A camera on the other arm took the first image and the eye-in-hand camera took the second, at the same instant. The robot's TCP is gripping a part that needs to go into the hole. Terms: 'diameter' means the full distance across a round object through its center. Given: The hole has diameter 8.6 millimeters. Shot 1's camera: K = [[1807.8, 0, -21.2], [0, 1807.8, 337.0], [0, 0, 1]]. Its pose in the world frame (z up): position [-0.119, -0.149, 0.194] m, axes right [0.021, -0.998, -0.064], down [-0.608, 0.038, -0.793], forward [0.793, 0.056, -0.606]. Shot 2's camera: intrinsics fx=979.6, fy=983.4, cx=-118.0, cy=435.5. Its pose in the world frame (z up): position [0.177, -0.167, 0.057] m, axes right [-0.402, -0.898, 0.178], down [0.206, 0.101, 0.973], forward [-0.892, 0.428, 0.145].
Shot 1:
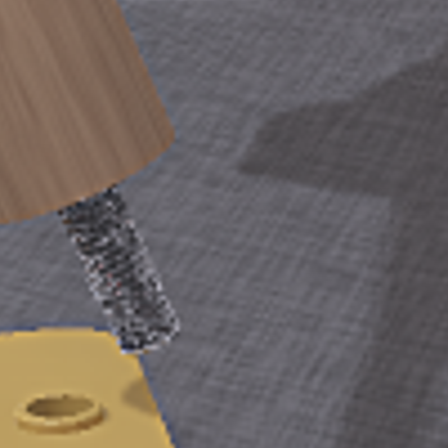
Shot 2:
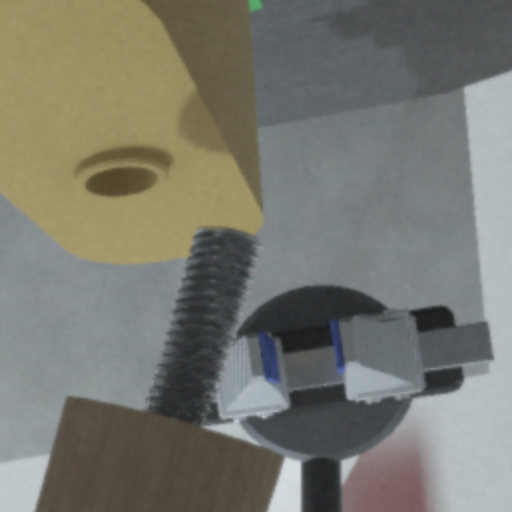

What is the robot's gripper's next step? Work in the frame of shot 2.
Tilt the part's back end 18.8 degrees to the right and 5.3 degrees nearer to the camera, pivoting on its tip. Shift the part 11.8 mm to the left. Then guide it straight in.
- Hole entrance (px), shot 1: (59, 406)
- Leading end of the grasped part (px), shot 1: (150, 340)
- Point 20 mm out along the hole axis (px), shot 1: (48, 250)
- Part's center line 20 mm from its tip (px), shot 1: (86, 194)
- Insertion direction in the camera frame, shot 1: [0.08, 0.95, 0.29]
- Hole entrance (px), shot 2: (121, 182)
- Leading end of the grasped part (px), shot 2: (229, 236)
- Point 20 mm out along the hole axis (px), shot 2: (127, 345)
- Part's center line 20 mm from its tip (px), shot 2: (178, 405)
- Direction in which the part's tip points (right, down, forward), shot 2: [0.28, -0.96, -0.02]
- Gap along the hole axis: 8.2 mm
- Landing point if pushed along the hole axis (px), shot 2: (225, 168)
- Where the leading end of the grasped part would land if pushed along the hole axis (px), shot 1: (154, 404)
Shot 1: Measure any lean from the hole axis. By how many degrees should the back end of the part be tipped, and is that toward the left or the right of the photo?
19.3°, toward the right.
